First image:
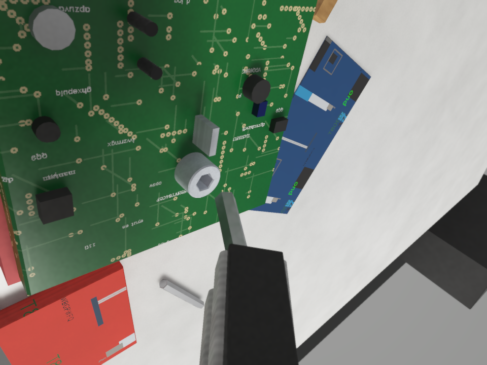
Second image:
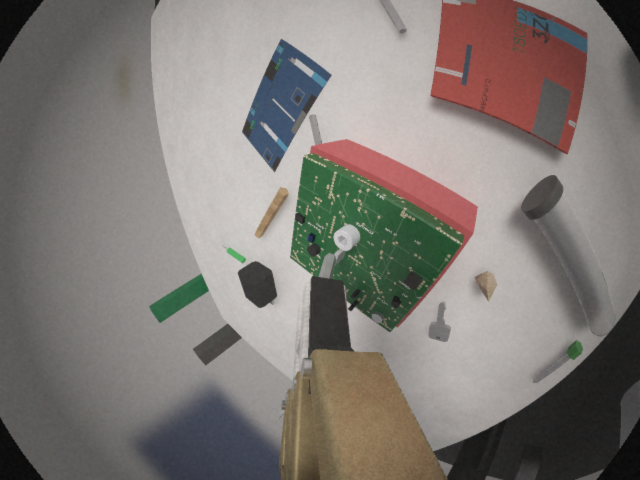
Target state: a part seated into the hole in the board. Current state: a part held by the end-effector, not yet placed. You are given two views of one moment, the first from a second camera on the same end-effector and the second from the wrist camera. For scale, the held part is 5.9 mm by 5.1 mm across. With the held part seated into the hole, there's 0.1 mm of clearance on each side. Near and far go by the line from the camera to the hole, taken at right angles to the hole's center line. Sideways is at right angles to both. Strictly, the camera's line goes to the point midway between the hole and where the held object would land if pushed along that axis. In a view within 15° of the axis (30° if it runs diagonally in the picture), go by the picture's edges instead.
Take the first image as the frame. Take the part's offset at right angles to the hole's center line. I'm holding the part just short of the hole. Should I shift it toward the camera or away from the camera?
I should shift it away from the camera.
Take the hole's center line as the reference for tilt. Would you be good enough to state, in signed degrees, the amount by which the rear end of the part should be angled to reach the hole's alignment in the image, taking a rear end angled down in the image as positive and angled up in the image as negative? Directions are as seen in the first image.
-24°
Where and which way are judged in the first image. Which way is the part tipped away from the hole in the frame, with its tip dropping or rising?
rising
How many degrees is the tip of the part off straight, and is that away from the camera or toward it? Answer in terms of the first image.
14°, away from the camera
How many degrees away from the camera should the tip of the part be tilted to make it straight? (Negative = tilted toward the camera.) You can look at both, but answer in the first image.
-14°
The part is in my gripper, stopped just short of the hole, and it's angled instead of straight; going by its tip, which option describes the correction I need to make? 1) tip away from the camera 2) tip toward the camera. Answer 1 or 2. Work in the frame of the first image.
2
